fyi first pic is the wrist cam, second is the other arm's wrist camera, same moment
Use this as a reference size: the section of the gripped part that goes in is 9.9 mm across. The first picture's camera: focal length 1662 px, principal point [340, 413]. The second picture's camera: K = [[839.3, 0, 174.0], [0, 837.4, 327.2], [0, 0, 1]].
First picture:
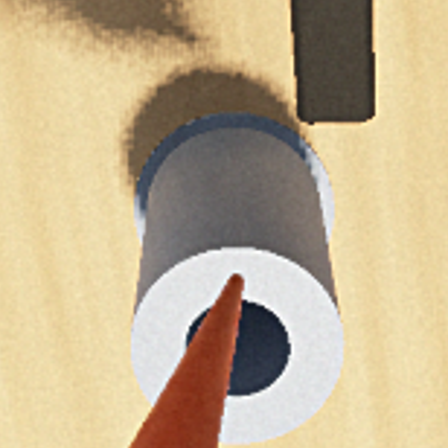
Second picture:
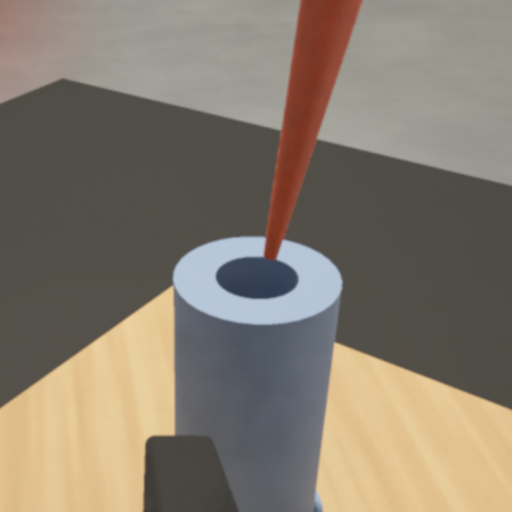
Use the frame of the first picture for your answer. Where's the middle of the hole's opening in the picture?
[237, 348]
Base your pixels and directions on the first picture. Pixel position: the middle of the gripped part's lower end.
[236, 281]
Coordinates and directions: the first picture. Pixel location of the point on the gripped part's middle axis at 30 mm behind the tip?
[192, 403]
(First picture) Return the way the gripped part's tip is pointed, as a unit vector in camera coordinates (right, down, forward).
[0.10, -0.48, 0.87]
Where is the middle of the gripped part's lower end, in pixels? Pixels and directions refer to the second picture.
[270, 256]
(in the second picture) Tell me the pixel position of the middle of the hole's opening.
[257, 277]
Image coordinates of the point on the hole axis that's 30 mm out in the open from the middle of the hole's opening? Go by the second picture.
[267, 94]
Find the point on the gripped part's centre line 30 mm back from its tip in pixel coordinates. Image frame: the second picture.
[322, 37]
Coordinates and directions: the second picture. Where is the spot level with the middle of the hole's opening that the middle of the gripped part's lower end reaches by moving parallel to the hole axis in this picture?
[265, 324]
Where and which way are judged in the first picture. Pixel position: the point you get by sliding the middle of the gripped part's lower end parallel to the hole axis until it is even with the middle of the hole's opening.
[235, 246]
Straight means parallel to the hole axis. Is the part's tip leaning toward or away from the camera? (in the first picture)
It's leaning toward the camera.
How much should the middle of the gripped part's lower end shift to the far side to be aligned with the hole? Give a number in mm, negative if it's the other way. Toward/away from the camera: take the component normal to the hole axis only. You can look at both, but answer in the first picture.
+14
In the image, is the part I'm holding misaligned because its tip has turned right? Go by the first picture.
Yes
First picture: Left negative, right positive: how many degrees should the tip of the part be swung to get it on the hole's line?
-9°
